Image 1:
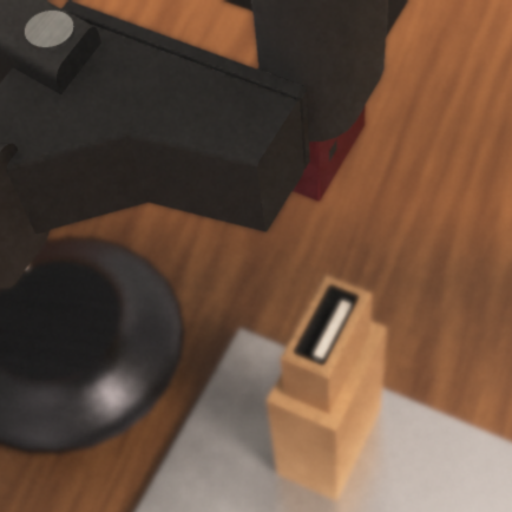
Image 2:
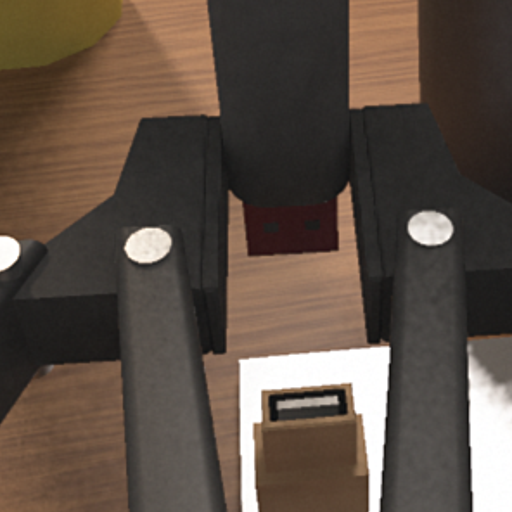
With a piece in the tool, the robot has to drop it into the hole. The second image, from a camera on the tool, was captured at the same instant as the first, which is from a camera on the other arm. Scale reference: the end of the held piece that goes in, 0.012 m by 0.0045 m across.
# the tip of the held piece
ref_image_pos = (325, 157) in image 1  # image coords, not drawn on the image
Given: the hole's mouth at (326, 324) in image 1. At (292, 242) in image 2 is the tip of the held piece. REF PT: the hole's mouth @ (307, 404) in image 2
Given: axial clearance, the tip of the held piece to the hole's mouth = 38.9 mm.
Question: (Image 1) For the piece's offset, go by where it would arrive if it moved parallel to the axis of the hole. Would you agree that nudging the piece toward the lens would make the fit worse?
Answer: No
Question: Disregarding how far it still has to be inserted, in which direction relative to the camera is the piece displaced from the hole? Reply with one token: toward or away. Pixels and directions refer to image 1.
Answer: away
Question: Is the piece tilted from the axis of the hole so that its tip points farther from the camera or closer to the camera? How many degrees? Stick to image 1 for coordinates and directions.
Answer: 0°
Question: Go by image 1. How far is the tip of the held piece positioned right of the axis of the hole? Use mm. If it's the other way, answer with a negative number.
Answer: 0.4
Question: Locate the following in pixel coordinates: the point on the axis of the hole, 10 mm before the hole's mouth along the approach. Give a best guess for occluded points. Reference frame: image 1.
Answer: (325, 289)
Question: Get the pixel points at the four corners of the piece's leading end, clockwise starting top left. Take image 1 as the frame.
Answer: (331, 112), (366, 125), (319, 204), (283, 189)
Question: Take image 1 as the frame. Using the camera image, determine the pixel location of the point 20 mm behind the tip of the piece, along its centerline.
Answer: (322, 33)
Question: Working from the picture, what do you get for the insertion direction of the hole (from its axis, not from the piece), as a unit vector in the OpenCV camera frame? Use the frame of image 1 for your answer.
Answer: [0.03, 0.50, 0.86]
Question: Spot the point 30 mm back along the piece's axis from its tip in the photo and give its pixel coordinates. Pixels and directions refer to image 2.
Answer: (282, 66)
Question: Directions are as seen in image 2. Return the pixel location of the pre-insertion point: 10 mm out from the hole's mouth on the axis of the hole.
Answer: (306, 368)
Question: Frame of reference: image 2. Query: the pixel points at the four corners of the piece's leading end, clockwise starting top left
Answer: (247, 232), (336, 227), (339, 252), (247, 258)
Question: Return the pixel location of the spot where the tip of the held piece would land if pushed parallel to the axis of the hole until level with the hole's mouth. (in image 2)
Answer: (302, 405)
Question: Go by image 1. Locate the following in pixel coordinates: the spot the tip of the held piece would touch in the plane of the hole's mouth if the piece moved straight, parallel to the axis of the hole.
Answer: (329, 319)
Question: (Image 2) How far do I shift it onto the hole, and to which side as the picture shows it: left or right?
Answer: 0.9 mm to the right
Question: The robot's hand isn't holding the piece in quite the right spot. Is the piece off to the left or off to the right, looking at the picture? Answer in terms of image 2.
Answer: It's off to the left.
